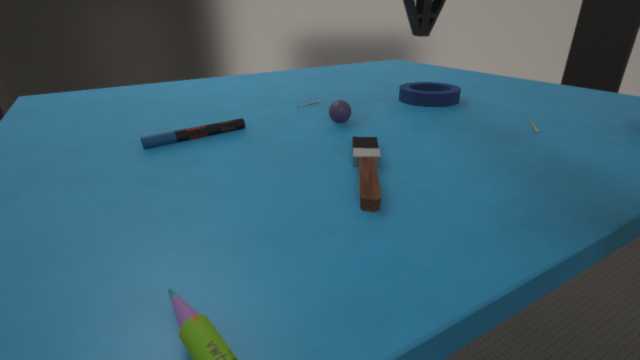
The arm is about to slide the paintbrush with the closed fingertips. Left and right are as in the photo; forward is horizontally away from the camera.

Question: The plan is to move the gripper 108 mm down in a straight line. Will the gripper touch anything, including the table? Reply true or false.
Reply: false
